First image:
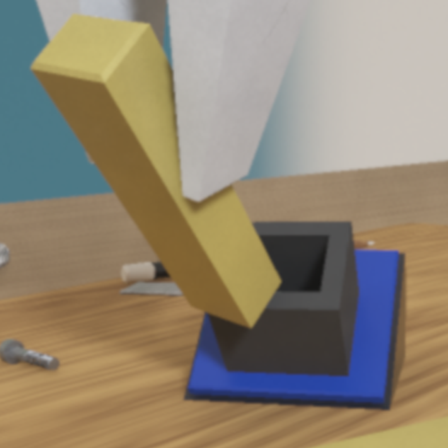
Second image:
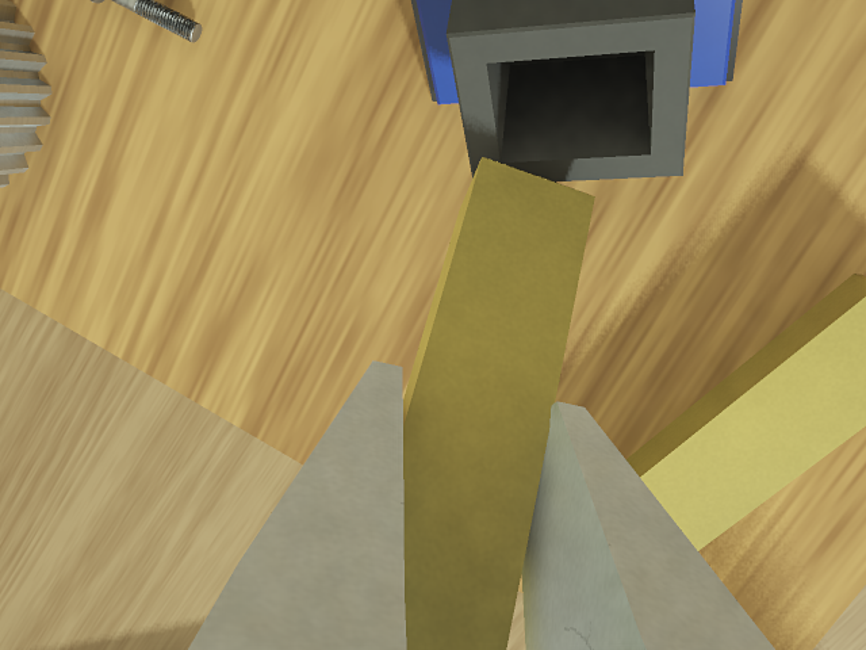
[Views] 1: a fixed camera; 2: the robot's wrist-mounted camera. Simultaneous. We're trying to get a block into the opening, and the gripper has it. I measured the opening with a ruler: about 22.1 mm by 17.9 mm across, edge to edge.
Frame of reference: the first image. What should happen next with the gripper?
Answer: Swing the block's tail end 10° right, pivoting on its tip. Twist it 24° counterclockwise, as seen from its tail end. Move the block 11.6 mm right and 10.1 mm away from the camera. Then push it straight in.
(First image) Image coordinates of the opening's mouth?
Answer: (279, 262)
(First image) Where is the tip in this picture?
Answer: (236, 296)
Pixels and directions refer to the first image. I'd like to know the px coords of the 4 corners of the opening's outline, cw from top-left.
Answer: (241, 235), (329, 235), (320, 292), (228, 290)
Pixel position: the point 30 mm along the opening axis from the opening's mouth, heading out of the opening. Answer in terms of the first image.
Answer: (259, 168)
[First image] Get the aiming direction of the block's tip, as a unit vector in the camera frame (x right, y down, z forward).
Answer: [0.34, 0.49, 0.80]
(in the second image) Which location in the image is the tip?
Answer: (525, 199)
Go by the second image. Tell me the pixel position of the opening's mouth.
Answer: (571, 110)
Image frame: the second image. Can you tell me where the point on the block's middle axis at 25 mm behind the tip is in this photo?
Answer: (491, 336)
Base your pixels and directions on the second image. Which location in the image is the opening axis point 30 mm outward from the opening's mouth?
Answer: (568, 272)
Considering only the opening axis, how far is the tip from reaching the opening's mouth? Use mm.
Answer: 3.5 mm
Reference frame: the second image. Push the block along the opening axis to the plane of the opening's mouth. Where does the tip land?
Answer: (526, 183)
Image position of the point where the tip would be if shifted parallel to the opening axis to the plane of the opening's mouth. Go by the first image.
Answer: (239, 305)
